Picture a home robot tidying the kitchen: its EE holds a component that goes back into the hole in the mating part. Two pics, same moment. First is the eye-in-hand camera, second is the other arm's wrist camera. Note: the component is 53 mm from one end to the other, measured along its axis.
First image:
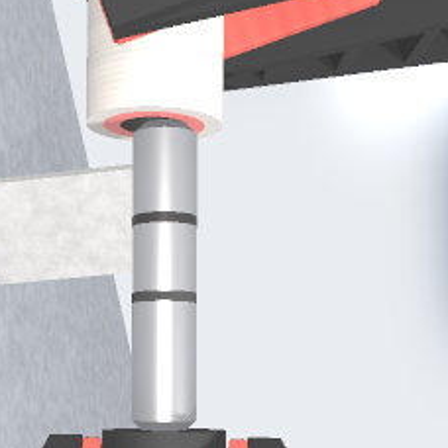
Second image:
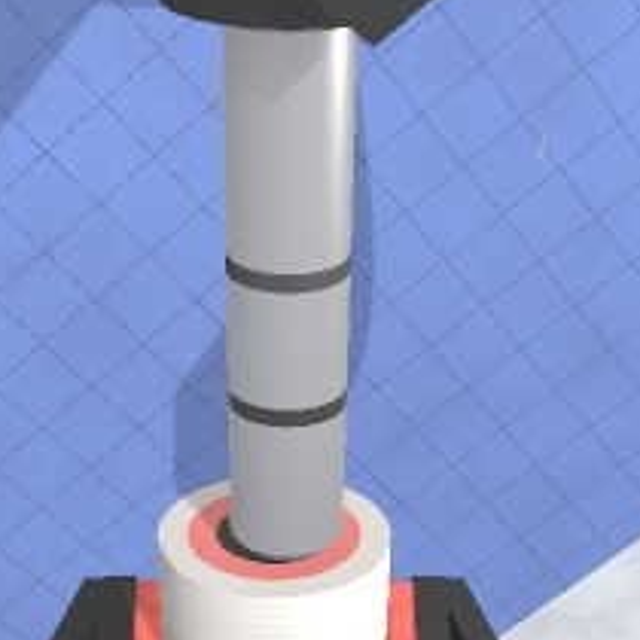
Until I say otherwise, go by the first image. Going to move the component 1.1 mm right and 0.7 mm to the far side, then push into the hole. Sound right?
No. That move goes the wrong way. Shift the component 1.1 mm left and 0.7 mm to the far side. Then push it straight in.
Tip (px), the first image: (164, 125)
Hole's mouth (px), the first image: (154, 125)
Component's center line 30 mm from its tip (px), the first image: (164, 430)
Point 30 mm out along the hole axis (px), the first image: (149, 427)
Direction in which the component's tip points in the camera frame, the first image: [0.00, -1.00, -0.02]
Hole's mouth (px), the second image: (274, 532)
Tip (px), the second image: (286, 539)
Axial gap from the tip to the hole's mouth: 0.2 mm
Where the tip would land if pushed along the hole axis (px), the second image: (286, 542)
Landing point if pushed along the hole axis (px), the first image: (164, 123)
